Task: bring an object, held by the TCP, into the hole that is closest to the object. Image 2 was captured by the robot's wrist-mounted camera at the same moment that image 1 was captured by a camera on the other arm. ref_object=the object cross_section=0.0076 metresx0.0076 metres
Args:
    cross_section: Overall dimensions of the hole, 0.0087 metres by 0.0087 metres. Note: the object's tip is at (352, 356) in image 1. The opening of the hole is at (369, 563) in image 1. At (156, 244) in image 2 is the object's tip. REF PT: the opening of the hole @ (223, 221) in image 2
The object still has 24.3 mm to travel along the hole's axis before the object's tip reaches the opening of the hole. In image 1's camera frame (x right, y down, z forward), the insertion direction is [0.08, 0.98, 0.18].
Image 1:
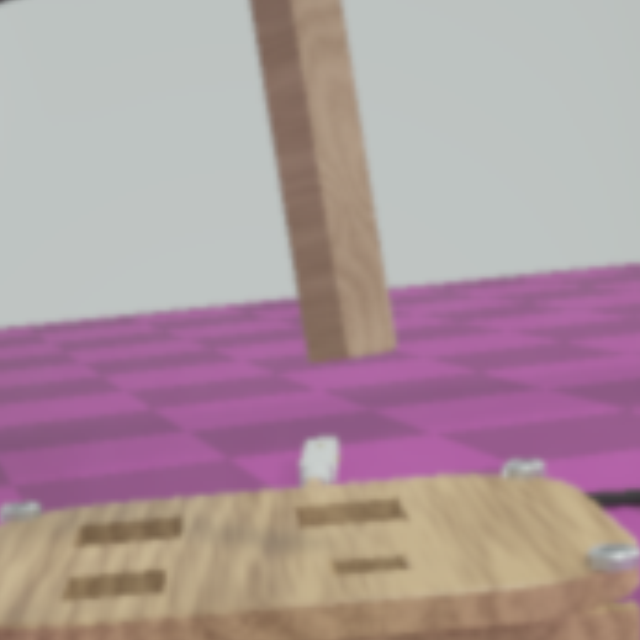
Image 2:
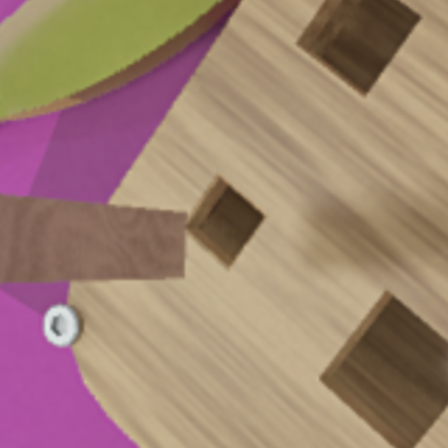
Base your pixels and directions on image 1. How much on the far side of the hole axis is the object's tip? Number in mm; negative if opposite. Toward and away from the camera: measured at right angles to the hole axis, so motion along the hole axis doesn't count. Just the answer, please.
4.9

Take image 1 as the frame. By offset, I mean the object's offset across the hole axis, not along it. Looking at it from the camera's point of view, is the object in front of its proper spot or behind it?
behind

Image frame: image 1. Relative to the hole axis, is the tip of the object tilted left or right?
Right

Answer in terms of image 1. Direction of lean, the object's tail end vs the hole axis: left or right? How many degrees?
5.0° left

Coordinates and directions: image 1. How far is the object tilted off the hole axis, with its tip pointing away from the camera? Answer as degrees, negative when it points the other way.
-4.9
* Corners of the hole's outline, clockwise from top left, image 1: (330, 558), (401, 551), (409, 568), (335, 574)
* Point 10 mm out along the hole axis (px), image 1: (363, 481)
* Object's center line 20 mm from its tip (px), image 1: (325, 190)
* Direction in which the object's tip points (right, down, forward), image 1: [0.16, 0.98, 0.09]
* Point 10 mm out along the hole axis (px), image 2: (186, 220)
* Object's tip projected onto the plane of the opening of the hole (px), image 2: (248, 245)
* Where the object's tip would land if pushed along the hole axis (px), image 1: (366, 553)

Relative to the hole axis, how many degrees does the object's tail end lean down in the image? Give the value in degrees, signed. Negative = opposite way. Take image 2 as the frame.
-0.7

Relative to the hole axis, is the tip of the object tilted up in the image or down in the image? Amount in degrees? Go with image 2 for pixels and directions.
0.7° down

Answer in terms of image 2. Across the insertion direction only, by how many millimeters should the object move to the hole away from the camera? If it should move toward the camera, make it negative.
+3.9 mm

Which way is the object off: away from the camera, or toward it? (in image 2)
toward
